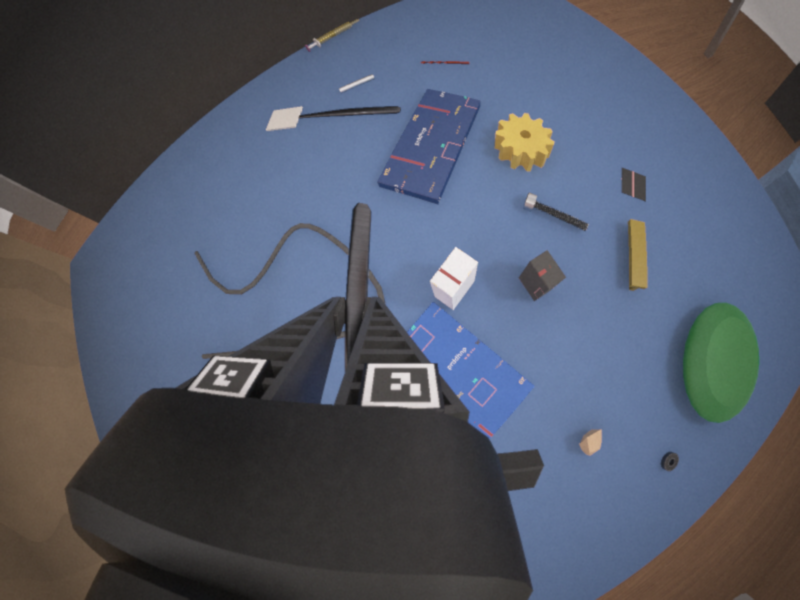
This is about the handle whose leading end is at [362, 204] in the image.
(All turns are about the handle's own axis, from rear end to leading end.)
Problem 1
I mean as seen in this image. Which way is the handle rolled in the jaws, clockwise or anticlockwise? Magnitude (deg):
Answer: clockwise, 21°
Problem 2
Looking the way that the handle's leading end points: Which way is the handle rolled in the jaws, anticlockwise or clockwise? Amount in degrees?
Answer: clockwise, 21°
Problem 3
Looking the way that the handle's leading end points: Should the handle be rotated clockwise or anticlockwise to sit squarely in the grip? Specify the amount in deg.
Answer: anticlockwise, 21°
